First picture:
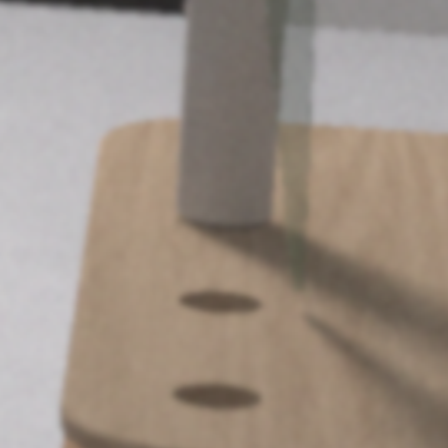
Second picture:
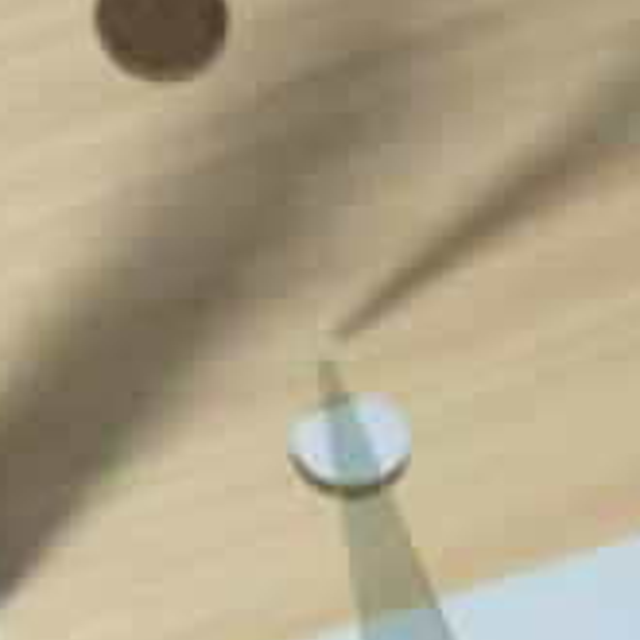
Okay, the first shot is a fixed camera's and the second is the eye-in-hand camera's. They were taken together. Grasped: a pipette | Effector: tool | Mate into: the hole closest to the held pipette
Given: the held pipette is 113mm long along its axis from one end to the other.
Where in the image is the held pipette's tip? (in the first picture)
(299,289)
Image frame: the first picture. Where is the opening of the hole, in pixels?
(220,302)
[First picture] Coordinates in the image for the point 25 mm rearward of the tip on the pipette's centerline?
(292,60)
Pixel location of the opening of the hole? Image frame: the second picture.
(350,447)
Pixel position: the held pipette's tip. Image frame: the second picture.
(325,365)
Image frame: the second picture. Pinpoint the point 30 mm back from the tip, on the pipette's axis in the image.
(396,608)
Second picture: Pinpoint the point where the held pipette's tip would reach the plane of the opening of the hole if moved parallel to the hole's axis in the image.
(325,350)
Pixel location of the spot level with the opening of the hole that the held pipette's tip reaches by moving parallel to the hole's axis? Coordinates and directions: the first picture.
(297,310)
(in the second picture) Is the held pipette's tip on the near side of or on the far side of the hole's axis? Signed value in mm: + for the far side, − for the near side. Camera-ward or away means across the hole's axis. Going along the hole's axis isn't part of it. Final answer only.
-7.9
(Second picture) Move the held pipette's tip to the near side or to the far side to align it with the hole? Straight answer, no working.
far side
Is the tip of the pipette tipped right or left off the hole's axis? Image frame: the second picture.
left
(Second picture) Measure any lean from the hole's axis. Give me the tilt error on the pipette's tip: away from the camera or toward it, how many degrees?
Toward the camera, 2°
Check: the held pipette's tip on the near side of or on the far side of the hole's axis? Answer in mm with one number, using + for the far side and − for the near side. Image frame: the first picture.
-1.1
